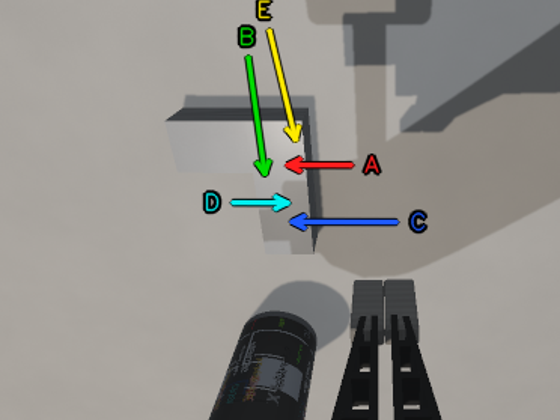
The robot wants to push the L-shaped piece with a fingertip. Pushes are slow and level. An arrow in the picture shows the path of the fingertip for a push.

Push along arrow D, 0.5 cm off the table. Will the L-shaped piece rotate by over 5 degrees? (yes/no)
yes
